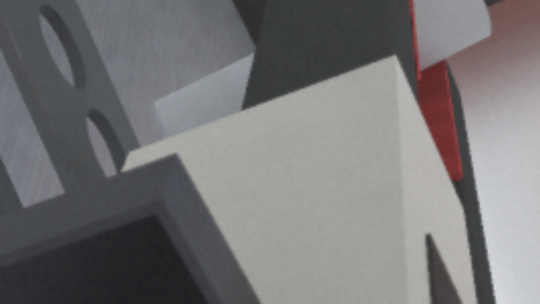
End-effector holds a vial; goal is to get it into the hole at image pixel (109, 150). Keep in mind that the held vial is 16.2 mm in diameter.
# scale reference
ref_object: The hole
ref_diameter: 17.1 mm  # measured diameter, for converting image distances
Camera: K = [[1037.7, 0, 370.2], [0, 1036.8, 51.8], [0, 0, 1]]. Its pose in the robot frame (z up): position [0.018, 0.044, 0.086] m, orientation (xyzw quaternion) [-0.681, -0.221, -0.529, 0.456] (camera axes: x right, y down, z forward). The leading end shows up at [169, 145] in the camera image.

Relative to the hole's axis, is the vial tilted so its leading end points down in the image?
Yes
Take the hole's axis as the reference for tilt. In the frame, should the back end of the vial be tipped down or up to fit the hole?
down
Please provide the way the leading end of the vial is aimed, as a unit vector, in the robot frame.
[-0.04, -0.19, -0.98]
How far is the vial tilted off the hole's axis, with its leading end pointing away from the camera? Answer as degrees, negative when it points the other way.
-11
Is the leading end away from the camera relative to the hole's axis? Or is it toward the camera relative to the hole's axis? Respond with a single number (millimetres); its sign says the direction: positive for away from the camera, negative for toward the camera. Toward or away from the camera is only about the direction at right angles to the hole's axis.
-7.7
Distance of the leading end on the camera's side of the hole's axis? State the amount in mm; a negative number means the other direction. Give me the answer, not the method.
7.7
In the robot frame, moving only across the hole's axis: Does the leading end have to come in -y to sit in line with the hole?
No
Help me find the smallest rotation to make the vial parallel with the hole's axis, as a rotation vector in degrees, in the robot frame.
[11, -3, 0]
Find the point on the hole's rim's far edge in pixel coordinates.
[121, 146]
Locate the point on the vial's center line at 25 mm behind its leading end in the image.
[296, 82]
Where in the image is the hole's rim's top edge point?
[91, 107]
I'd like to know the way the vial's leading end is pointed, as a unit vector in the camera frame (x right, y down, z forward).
[-0.88, 0.44, -0.16]
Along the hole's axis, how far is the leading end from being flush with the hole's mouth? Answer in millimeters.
12.4 mm
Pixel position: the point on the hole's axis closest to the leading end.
[171, 124]
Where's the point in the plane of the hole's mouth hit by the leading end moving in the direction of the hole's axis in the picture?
[104, 172]
